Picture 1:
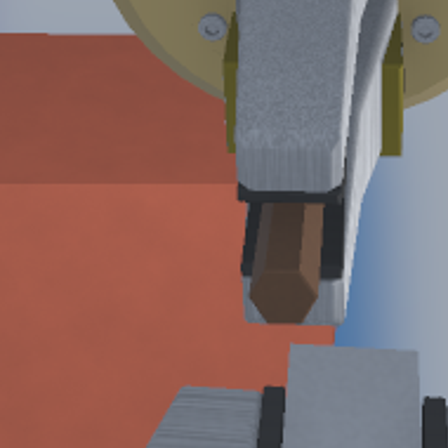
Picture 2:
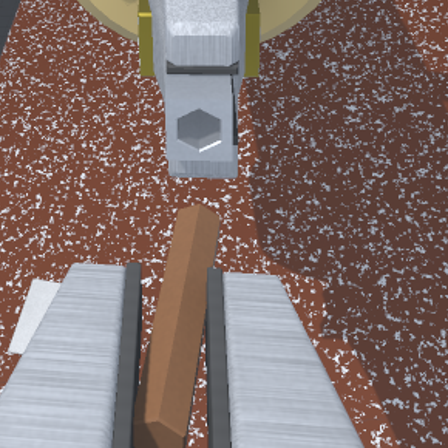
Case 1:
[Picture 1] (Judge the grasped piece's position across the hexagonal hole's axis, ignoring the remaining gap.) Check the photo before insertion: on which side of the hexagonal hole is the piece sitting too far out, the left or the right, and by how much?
The left, 7 mm
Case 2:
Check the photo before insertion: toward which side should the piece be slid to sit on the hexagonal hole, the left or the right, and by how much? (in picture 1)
The right, 7 mm
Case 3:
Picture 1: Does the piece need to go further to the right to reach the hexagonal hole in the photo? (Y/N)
Y
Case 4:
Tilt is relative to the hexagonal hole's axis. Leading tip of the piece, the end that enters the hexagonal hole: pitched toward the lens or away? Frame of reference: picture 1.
Toward the lens
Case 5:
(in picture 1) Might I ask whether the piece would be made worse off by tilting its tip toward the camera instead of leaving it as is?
Yes
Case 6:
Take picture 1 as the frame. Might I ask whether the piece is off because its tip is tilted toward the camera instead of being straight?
Yes
